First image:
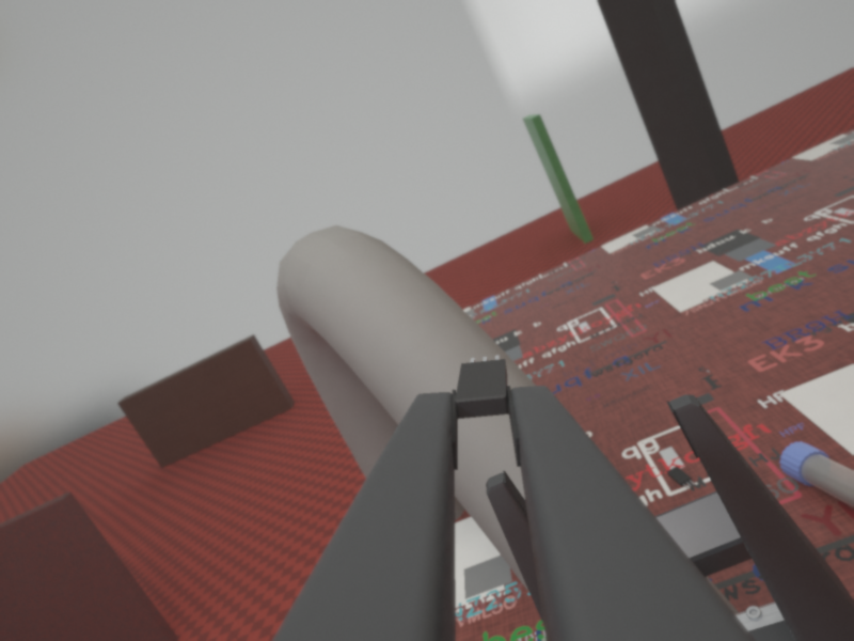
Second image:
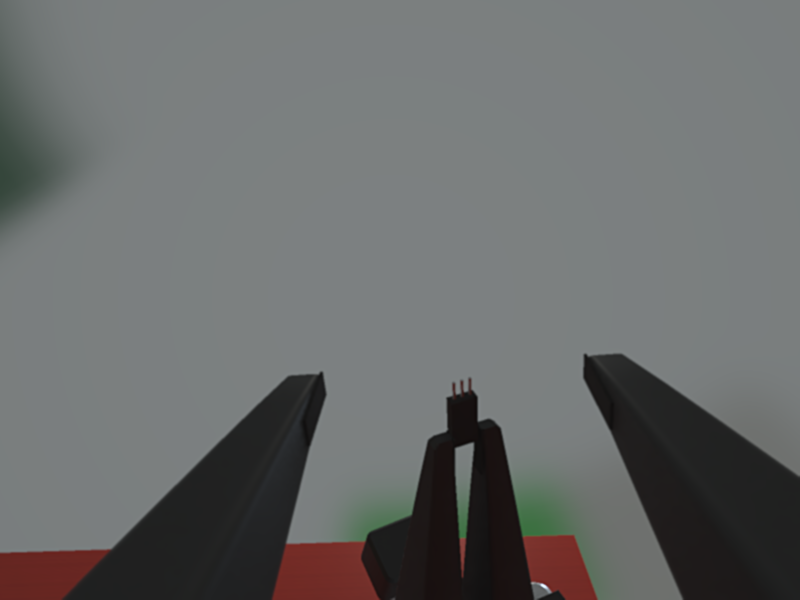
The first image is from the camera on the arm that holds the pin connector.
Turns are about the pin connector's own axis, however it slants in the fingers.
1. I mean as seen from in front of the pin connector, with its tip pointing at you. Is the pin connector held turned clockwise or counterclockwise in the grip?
Clockwise
